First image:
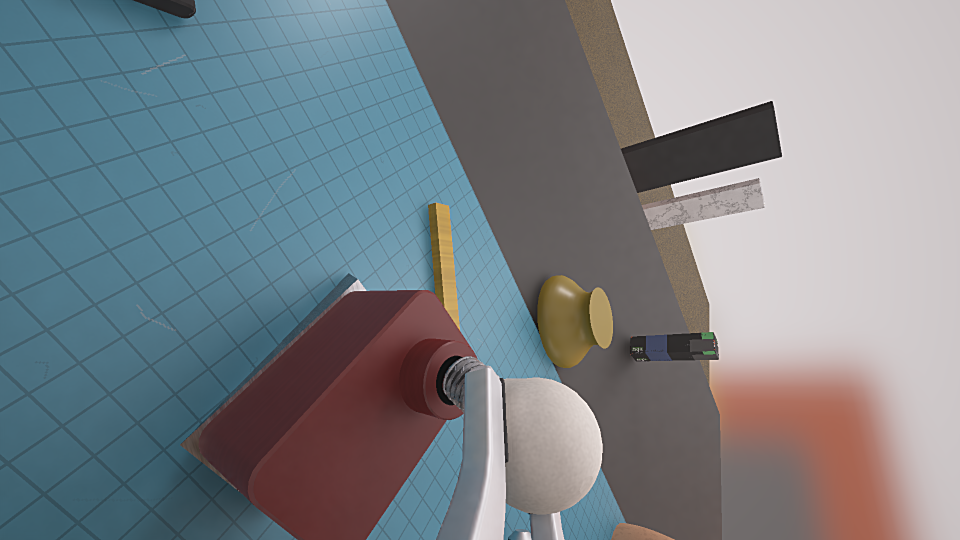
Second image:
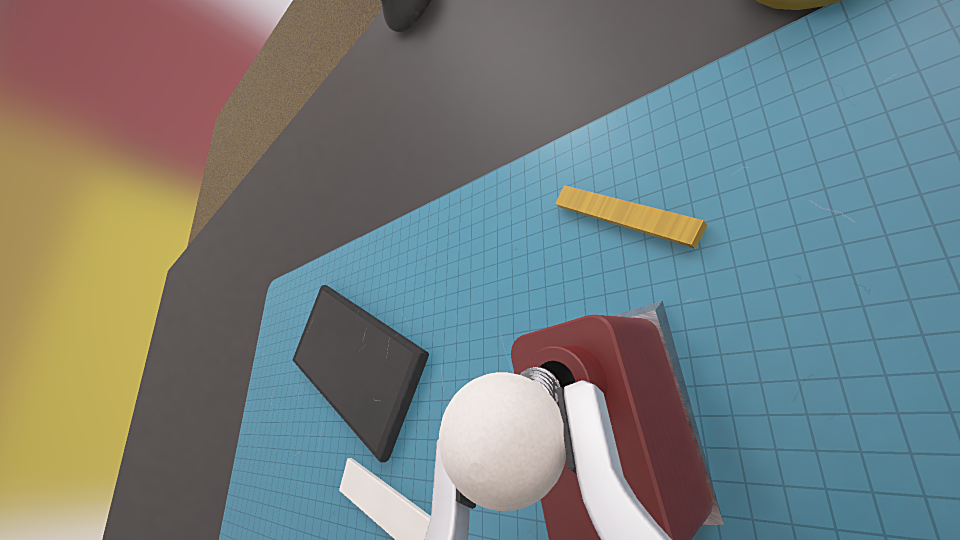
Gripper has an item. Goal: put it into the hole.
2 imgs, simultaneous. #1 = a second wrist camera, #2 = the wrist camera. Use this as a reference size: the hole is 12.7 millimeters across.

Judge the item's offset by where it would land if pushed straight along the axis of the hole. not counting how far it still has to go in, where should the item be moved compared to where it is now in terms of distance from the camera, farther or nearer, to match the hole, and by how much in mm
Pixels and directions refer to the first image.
farther, 2 mm
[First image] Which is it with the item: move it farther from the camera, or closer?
Move it farther from the camera, 2 mm.
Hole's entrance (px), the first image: (454, 380)
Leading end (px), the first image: (461, 376)
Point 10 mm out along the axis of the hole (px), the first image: (482, 385)
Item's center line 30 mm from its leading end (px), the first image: (547, 451)
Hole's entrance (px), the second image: (554, 385)
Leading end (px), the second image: (538, 388)
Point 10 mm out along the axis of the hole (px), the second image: (533, 388)
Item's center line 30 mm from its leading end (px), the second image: (497, 445)
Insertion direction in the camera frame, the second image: [0.65, 0.11, 0.75]
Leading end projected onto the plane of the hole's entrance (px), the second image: (547, 386)
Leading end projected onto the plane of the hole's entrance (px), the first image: (450, 374)
